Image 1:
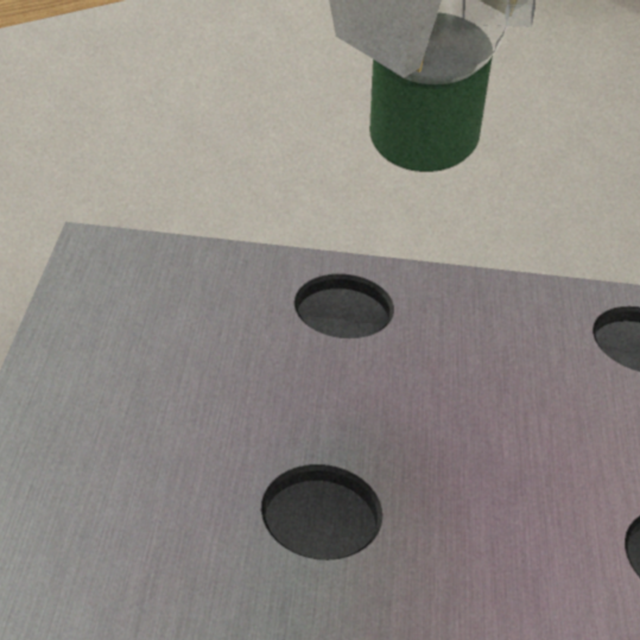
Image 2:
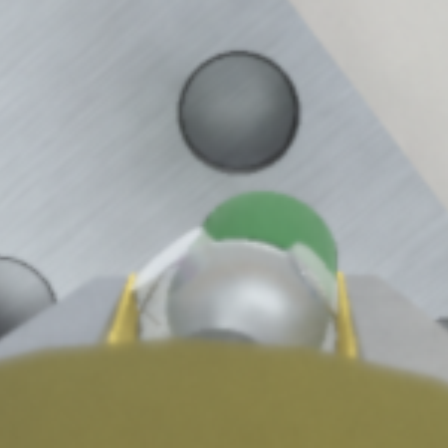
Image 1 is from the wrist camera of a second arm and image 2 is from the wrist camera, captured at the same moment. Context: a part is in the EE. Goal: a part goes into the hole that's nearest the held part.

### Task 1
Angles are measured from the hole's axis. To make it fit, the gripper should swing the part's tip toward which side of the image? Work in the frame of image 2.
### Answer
Left
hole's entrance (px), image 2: (239, 114)
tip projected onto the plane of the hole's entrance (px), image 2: (244, 185)
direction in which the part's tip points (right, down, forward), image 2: [0.12, -0.41, 0.90]
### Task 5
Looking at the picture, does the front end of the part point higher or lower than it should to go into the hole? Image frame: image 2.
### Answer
higher
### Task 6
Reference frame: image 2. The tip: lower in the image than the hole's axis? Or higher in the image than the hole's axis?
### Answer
lower
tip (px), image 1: (424, 135)
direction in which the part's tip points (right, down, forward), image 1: [0.05, 0.59, 0.81]
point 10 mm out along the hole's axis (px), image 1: (347, 275)
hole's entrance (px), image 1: (344, 305)
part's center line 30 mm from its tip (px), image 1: (435, 22)
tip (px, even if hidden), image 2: (266, 258)
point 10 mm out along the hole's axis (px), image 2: (242, 121)
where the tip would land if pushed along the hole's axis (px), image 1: (391, 332)
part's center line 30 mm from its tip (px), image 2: (239, 334)
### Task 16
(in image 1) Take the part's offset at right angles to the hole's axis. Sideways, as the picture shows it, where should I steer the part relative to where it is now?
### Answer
Further left
